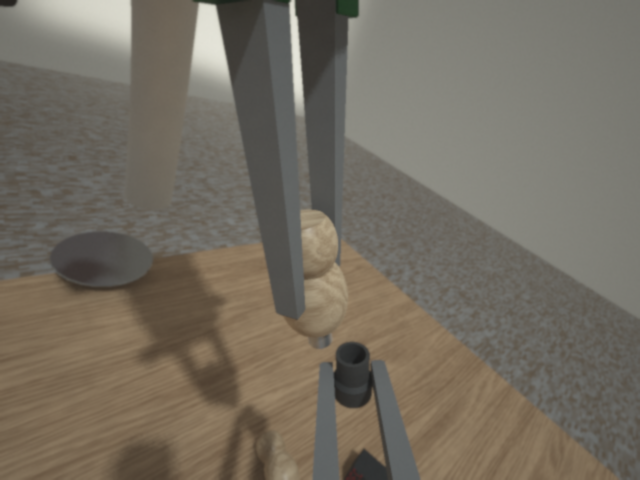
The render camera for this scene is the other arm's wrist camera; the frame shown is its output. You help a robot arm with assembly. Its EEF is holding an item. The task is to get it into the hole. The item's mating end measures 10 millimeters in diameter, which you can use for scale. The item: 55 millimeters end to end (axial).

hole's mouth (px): (352, 353)
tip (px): (320, 340)
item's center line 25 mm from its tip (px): (312, 291)
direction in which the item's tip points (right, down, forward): [0.13, 0.89, 0.44]
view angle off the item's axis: 48°
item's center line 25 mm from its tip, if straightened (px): (318, 291)
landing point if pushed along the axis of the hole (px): (320, 345)

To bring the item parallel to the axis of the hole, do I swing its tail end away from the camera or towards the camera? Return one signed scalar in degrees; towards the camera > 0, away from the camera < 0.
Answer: 1

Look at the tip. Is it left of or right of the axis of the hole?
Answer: left

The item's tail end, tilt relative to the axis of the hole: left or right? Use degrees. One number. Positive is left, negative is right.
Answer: 5

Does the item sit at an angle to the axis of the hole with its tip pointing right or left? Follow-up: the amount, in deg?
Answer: 5° right

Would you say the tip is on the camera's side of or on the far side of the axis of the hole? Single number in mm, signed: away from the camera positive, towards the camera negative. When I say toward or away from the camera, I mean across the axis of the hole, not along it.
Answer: 5.1

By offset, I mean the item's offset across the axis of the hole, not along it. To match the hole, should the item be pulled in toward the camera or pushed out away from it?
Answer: Pulled in
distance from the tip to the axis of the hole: 14.0 mm
